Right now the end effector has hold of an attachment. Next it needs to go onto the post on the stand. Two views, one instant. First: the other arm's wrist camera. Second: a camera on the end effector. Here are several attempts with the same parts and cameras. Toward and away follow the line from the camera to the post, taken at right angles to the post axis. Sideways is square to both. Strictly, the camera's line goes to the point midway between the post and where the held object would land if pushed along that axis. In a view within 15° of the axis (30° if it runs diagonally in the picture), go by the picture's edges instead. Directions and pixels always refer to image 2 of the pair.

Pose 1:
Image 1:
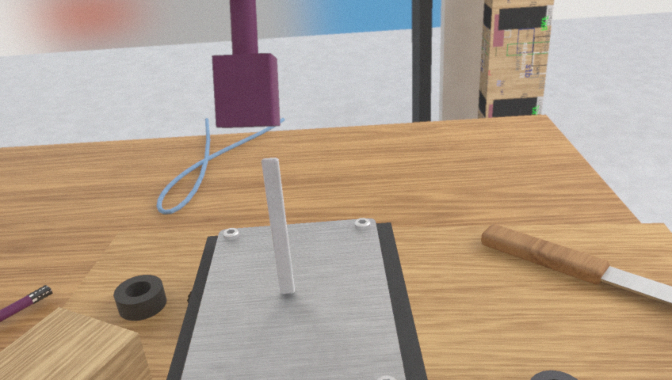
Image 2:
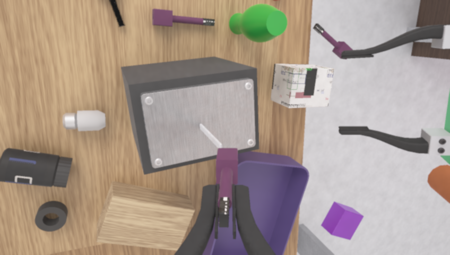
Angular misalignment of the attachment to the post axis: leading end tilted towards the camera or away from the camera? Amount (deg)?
away, 15 degrees
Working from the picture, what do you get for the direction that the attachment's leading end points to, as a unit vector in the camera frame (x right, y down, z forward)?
[0.04, -0.31, 0.95]

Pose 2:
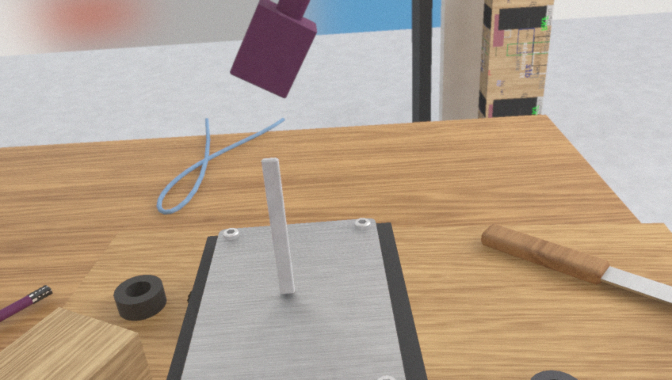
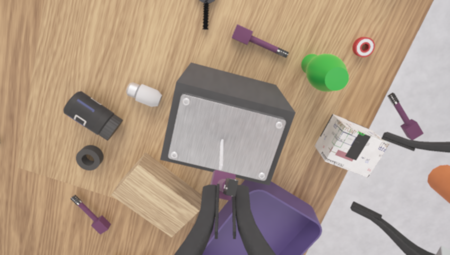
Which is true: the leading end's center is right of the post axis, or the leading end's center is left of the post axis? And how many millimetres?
0.0 mm
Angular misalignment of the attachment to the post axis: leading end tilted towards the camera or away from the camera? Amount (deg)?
away, 30 degrees
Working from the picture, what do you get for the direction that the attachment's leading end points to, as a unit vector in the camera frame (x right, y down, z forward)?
[-0.09, 0.16, 0.98]

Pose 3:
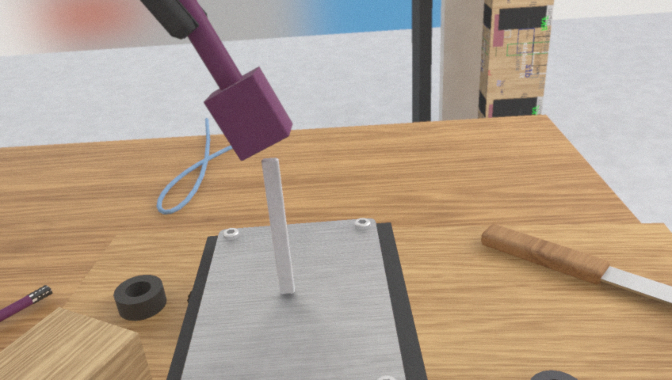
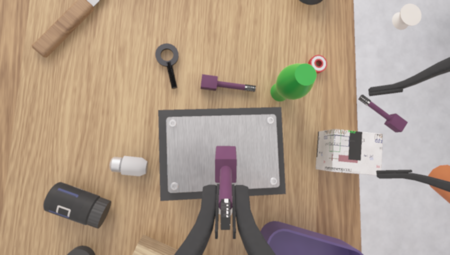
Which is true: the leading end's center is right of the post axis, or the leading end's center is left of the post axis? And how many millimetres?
left, 1.2 mm
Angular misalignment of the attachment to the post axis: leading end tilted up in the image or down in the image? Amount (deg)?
up, 25 degrees
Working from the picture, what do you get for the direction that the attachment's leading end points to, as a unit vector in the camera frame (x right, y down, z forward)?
[0.01, -0.35, 0.94]

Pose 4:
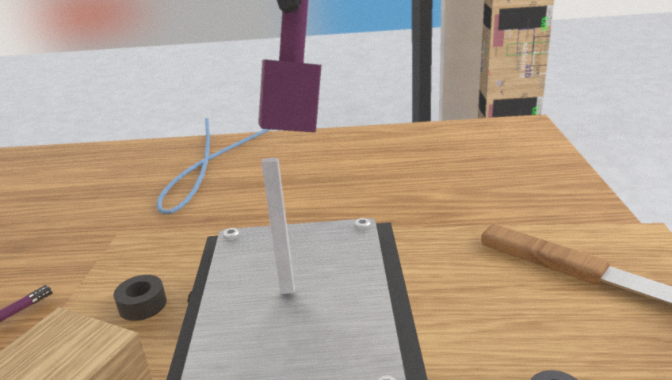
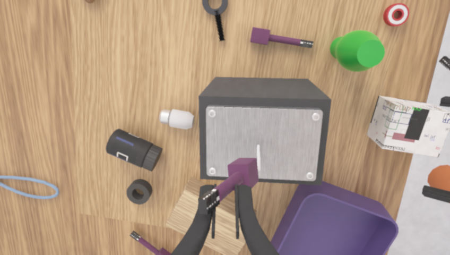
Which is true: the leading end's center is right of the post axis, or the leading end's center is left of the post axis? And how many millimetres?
left, 7.3 mm
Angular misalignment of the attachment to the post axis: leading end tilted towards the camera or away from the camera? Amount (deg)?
away, 10 degrees
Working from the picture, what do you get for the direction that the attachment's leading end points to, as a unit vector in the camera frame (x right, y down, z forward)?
[0.37, -0.12, 0.92]
